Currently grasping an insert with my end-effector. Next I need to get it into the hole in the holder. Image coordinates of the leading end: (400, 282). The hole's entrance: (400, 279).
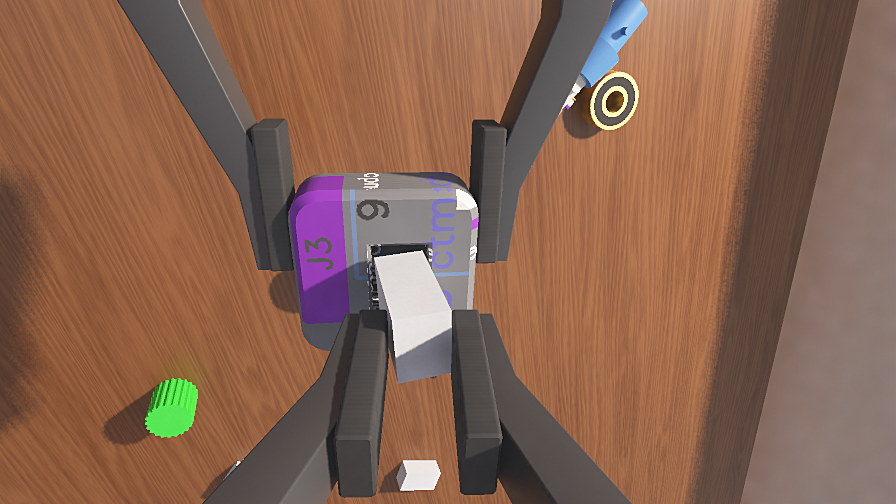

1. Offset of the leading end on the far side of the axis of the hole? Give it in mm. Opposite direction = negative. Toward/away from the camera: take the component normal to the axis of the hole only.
0
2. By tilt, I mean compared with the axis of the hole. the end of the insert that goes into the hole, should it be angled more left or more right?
right
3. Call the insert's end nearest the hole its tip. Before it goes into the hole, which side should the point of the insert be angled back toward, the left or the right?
It should be angled back toward the right.
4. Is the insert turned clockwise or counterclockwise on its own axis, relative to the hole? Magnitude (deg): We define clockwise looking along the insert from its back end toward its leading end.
counterclockwise, 3 degrees
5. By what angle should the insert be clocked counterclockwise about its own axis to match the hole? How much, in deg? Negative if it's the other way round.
-3
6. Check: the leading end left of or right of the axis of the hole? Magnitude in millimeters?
0 mm
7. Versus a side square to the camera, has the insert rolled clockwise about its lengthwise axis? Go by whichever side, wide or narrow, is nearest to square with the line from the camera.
yes
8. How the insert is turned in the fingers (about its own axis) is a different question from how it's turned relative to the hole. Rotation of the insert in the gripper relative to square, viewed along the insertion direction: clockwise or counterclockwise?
Counterclockwise
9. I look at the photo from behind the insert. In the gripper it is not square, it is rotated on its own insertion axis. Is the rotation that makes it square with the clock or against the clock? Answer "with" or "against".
with
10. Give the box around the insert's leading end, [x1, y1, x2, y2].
[373, 250, 425, 312]
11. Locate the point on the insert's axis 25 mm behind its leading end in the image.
(419, 335)
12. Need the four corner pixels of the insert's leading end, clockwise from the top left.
(373, 257), (422, 250), (425, 305), (379, 312)
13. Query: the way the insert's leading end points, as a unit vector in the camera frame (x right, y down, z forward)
[-0.26, -0.45, 0.86]
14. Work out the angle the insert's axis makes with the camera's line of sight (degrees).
32 degrees
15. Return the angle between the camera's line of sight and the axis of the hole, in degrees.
30 degrees
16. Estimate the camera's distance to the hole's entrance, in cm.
13.6 cm
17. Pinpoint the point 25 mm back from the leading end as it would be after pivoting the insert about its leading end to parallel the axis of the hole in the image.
(406, 336)
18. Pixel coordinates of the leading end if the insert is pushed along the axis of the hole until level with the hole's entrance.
(400, 280)
